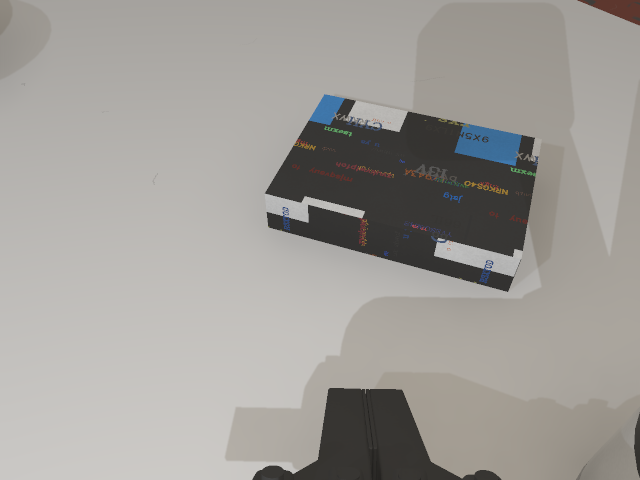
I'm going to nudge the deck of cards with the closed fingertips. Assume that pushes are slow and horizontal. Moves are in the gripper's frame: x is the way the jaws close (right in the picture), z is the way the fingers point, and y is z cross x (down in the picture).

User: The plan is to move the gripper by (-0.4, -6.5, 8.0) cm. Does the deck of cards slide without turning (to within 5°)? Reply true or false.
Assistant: false

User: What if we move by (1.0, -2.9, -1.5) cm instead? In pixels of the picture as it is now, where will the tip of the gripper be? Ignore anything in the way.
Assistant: (411, 327)

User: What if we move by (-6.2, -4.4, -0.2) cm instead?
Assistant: (135, 253)

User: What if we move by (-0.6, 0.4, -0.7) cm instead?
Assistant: (342, 432)

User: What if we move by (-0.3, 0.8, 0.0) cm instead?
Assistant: (353, 435)

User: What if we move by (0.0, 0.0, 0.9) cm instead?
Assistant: (363, 395)
